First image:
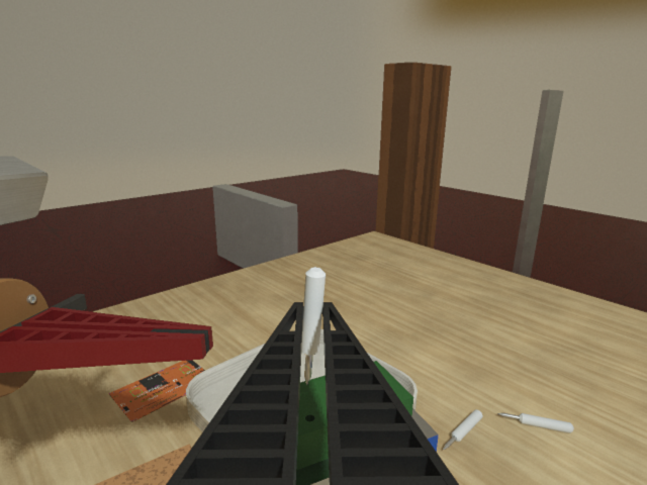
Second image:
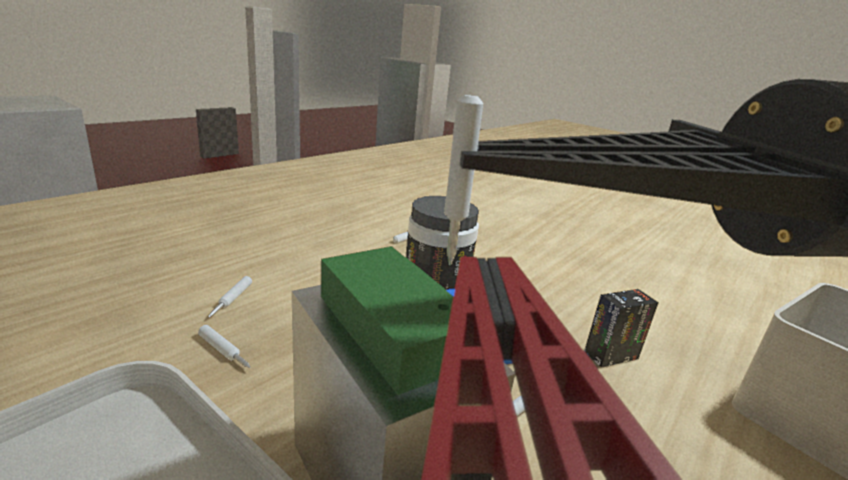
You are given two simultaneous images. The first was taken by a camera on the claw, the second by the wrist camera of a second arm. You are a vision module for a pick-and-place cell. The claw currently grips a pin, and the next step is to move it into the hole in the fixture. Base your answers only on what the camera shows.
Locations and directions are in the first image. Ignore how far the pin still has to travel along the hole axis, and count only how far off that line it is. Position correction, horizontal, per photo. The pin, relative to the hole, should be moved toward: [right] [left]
Right
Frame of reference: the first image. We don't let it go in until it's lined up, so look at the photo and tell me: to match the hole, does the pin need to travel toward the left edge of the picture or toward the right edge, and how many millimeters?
Toward the right edge, 1.4 mm
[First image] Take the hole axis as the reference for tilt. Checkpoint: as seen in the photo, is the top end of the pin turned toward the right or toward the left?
right
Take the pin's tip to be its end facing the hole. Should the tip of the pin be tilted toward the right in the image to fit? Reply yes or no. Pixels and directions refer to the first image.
yes
